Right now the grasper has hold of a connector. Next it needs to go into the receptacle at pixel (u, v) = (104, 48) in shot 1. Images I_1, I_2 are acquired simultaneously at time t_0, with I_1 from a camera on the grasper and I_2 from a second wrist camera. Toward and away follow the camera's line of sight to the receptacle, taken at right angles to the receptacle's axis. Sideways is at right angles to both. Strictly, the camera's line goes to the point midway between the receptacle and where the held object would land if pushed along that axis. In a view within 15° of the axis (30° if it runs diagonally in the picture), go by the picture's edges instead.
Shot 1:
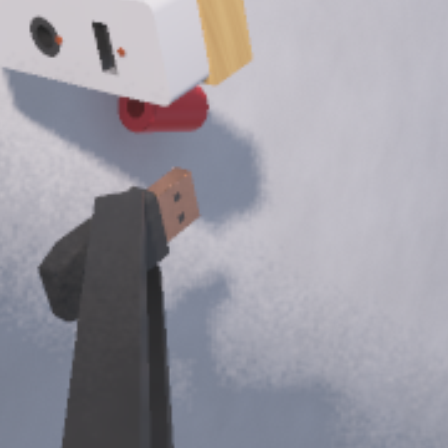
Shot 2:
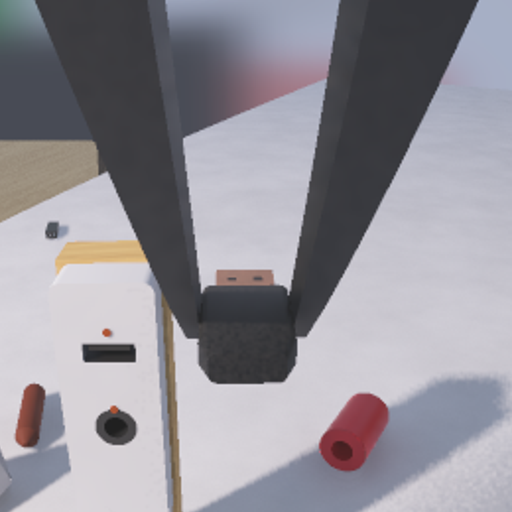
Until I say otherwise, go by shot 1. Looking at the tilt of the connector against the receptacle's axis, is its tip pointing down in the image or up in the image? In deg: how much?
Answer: 0°
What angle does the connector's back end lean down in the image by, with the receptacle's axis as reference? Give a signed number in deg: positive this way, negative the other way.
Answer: 0
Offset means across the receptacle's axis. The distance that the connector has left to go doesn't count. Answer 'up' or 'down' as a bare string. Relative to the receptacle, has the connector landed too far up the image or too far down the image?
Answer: down
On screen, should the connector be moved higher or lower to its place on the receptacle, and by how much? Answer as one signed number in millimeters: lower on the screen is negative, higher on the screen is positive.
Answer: +35.8 mm
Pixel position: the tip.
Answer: x=188, y=191
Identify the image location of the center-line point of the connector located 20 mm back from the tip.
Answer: x=125, y=240
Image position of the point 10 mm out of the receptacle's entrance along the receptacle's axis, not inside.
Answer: x=72, y=67
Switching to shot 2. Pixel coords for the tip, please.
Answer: x=244, y=279
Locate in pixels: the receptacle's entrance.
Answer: x=108, y=353
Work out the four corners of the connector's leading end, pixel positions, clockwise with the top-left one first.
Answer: x=216, y=269, x=272, y=269, x=272, y=288, x=216, y=289
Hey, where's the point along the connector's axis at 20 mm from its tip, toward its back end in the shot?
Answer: x=246, y=317
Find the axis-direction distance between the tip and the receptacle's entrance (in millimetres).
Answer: 1.7
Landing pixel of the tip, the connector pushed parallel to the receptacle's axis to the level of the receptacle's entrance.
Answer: x=244, y=276
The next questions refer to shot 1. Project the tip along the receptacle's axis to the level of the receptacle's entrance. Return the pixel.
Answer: x=193, y=187
